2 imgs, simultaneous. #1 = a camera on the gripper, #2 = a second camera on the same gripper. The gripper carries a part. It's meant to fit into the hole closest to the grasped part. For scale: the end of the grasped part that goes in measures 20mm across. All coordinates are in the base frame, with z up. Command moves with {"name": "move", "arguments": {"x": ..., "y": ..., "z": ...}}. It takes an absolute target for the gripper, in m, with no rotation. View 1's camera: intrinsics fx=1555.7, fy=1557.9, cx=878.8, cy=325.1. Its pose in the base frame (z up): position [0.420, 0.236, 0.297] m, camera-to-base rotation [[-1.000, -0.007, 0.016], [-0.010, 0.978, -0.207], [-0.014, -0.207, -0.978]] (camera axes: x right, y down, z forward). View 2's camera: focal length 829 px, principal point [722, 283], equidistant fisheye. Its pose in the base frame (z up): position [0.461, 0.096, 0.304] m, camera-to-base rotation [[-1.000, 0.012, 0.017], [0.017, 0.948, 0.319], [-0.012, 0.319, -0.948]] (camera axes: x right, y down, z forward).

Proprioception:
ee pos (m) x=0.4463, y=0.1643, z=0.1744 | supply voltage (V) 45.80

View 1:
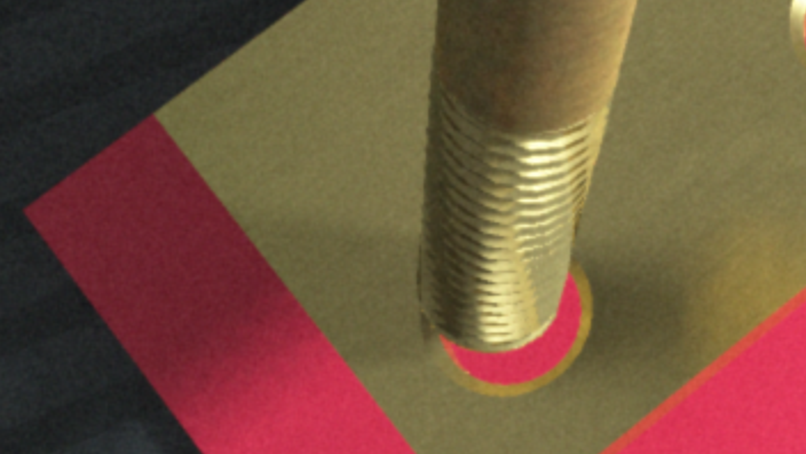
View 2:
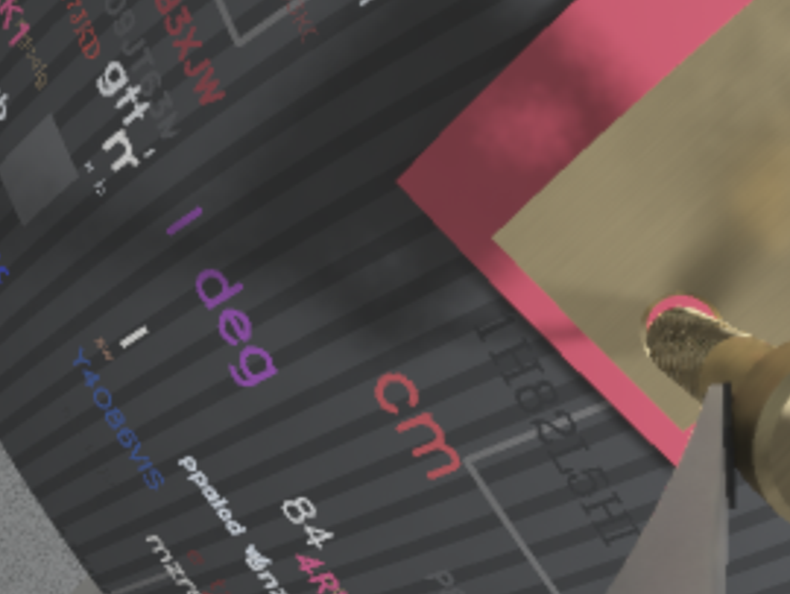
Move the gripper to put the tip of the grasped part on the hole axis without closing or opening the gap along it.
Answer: {"name": "move", "arguments": {"x": 0.4459, "y": 0.1652, "z": 0.1744}}
